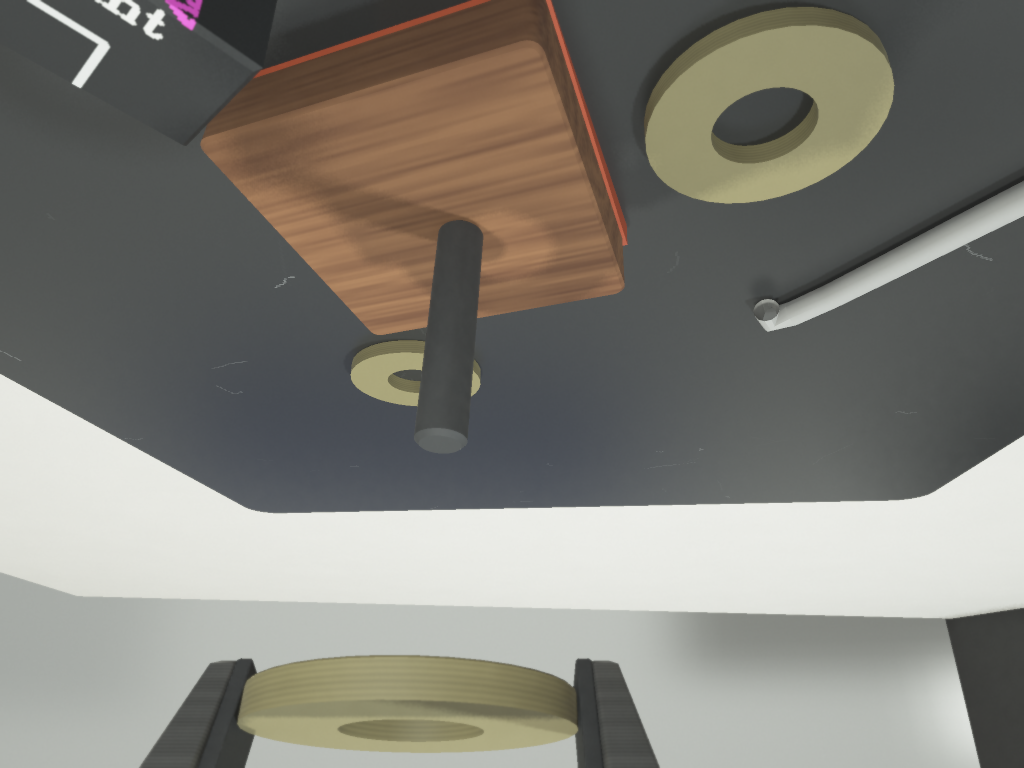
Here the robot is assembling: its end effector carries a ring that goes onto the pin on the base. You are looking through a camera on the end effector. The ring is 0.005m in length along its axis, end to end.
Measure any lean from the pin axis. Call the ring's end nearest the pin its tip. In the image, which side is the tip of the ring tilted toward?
Left

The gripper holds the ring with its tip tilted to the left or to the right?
The tip is tilted to the left.

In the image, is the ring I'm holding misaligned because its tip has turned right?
No

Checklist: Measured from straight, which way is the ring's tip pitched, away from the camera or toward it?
The tip is pitched 5° away from the camera.

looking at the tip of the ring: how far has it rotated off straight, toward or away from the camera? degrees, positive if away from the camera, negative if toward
+5°

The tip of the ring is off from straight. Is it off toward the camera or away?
away

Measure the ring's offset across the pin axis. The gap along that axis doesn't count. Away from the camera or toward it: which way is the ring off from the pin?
toward
